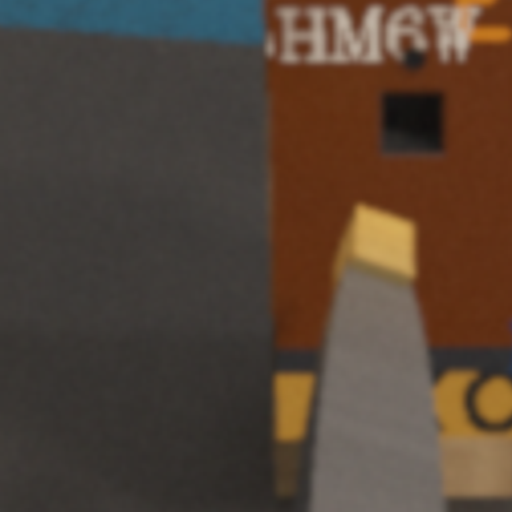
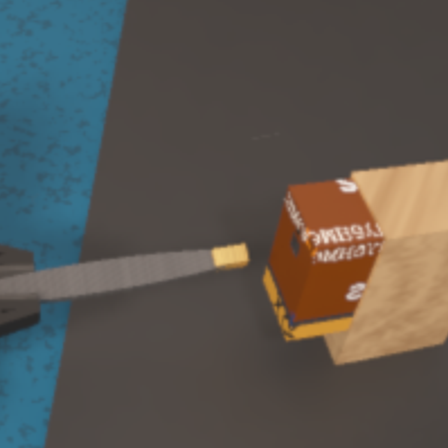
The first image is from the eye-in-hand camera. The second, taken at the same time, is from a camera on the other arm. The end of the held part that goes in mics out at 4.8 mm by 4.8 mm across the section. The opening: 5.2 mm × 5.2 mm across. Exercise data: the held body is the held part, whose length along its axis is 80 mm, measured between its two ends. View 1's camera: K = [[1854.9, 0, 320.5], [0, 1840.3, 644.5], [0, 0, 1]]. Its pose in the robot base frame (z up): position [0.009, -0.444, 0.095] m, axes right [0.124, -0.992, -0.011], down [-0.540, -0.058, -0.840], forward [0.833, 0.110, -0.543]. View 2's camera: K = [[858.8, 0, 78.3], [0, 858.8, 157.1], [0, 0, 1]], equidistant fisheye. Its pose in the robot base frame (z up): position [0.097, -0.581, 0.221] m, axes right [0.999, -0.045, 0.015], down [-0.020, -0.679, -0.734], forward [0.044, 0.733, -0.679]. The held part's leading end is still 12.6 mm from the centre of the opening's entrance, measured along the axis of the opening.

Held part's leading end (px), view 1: (374, 239)
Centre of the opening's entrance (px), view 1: (412, 123)
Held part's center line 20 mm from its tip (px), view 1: (371, 358)
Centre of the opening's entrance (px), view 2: (295, 245)
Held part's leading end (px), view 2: (245, 255)
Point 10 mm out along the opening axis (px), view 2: (261, 249)
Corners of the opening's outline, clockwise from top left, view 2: (293, 231), (300, 245), (296, 258), (290, 244)
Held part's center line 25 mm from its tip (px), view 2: (158, 269)
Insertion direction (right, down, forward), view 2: [0.99, -0.10, 0.13]
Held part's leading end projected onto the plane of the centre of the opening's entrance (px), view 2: (287, 249)
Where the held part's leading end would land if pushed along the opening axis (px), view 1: (372, 187)
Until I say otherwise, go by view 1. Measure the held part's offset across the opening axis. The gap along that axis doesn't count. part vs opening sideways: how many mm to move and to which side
4 mm, right
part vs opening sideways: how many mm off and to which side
4 mm, left
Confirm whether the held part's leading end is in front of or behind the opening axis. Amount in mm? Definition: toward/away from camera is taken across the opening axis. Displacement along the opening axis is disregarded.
Behind, 5 mm
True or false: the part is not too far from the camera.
False
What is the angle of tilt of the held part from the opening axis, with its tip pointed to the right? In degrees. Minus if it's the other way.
1.7
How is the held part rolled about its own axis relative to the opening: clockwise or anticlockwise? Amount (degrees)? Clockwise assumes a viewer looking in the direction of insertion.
Clockwise, 20.7°
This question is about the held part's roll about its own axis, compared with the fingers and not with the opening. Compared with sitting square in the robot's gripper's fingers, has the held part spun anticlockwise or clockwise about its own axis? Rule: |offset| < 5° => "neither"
Clockwise
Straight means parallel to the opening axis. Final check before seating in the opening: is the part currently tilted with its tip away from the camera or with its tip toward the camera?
It is tilted with its tip 4.8° toward the camera.
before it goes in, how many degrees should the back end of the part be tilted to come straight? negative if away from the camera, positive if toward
+4.8°
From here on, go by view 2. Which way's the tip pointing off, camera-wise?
Toward the camera.
